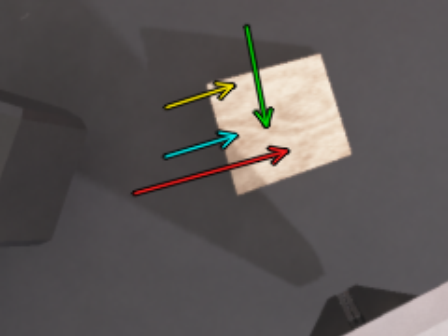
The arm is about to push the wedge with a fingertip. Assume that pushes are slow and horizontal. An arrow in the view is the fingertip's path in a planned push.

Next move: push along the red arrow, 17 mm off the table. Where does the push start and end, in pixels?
From (134, 193) to (286, 151)

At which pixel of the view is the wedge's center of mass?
(266, 124)

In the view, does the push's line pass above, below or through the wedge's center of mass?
Below it

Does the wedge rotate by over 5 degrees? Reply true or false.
true
